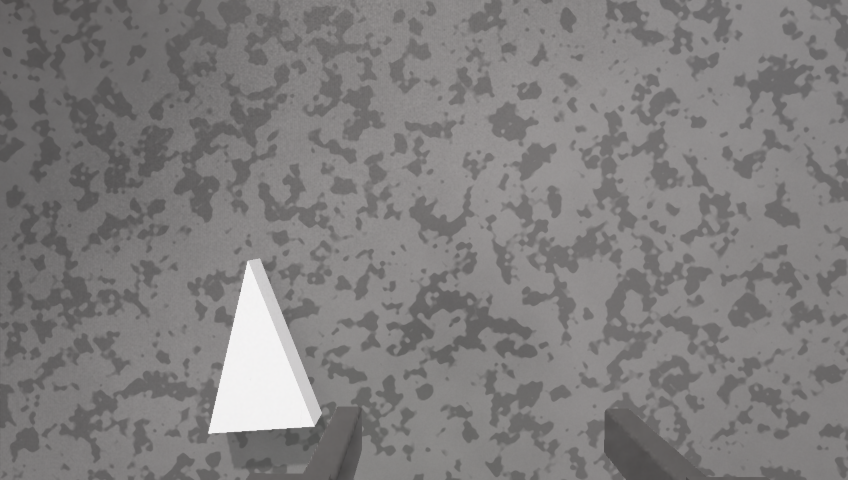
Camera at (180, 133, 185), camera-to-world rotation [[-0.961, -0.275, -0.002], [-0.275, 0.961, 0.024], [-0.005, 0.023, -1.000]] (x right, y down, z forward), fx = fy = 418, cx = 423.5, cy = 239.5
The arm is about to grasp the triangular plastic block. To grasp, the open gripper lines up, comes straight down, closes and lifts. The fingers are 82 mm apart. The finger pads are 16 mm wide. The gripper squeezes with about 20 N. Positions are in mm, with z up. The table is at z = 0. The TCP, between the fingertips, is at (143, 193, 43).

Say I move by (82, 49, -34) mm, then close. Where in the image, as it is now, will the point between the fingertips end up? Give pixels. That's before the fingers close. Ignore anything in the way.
(255, 446)

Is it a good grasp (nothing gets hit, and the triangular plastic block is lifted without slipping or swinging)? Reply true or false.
false
